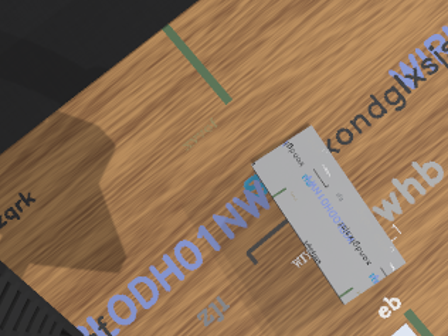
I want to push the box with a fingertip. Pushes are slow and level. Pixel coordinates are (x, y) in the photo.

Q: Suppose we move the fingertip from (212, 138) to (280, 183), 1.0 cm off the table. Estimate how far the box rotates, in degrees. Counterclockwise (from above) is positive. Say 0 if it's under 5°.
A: 0
